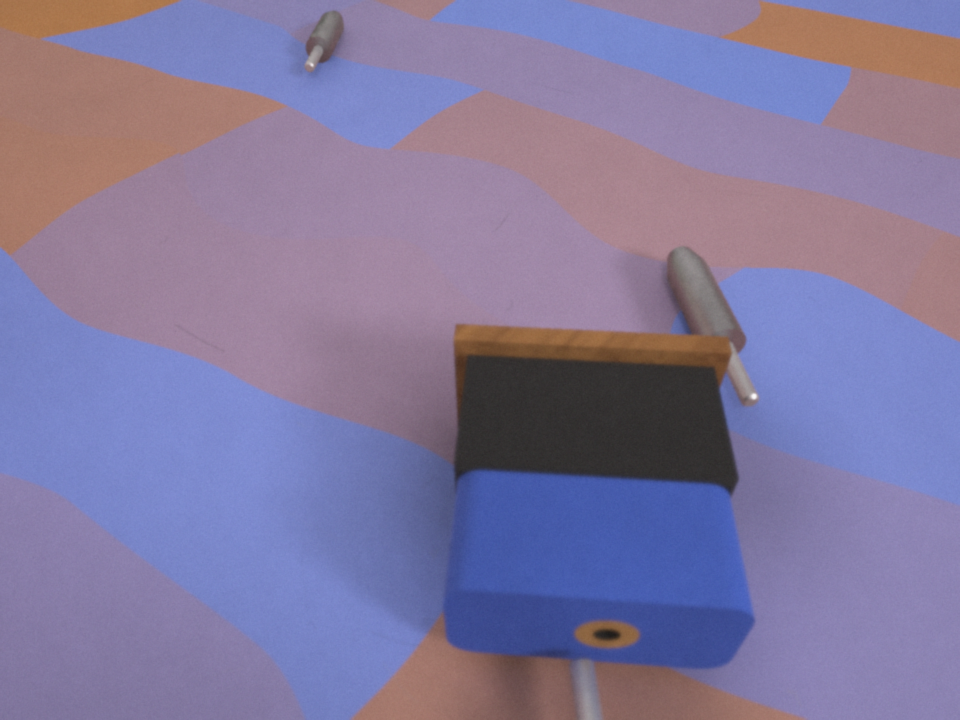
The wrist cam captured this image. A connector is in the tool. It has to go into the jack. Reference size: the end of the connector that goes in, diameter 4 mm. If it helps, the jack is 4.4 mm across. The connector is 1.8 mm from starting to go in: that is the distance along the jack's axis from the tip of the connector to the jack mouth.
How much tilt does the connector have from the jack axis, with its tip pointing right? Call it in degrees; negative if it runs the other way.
-8

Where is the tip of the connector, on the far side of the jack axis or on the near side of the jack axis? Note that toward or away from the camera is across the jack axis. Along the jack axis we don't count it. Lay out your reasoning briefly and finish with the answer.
Tip at (580, 660), jack at (606, 634)
Gap along the axis ≈ 1.8 mm
Pushed straight in, it lands at (580, 649)
Its miss has a component of 15.0 px to the far side
Scale that way ≈ 2.62 px/mm
Offset = 15.0 / 2.62 = 5.7 mm
=> Far side
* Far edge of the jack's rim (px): (606, 640)
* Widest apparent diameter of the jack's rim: 29 px
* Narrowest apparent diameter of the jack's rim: 12 px
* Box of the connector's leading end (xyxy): [572, 656, 589, 663]
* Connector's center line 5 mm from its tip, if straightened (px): (581, 692)
